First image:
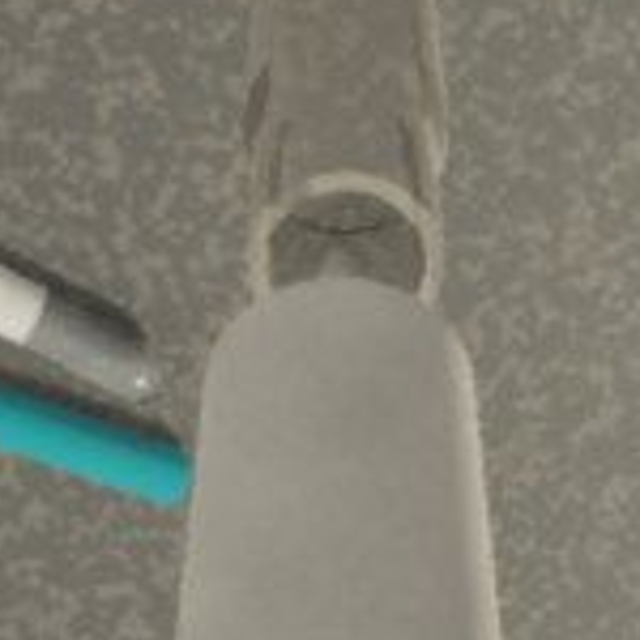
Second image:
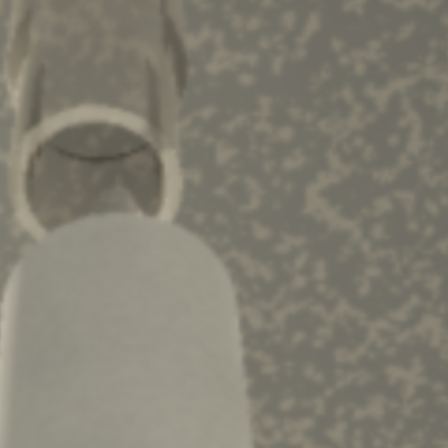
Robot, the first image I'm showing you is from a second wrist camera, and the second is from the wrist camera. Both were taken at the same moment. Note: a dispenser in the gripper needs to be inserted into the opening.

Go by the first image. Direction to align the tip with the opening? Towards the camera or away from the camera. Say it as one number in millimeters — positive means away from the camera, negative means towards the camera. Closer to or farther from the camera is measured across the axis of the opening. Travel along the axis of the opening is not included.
2.4

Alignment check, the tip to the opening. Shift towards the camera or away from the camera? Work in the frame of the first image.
away

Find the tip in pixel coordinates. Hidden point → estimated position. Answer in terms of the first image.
(339, 260)

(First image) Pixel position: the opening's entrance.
(345, 264)

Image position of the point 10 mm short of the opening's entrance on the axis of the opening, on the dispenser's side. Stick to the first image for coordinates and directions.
(345, 323)

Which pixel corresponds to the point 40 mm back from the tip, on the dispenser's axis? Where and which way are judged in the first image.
(338, 550)

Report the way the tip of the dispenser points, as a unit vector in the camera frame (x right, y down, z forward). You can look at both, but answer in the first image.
[0.00, -0.62, 0.79]

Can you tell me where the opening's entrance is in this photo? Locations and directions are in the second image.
(95, 186)

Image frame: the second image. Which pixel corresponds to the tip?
(118, 196)

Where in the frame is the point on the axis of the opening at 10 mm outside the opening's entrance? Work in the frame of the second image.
(94, 237)

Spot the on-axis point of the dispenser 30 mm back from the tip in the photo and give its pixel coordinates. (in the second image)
(120, 376)

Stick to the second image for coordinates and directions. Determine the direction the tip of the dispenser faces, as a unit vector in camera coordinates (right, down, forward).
[0.00, -0.62, 0.79]

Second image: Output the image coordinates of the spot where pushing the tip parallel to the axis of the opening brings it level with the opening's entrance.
(118, 178)

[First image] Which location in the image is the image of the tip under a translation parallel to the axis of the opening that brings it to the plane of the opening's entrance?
(339, 239)
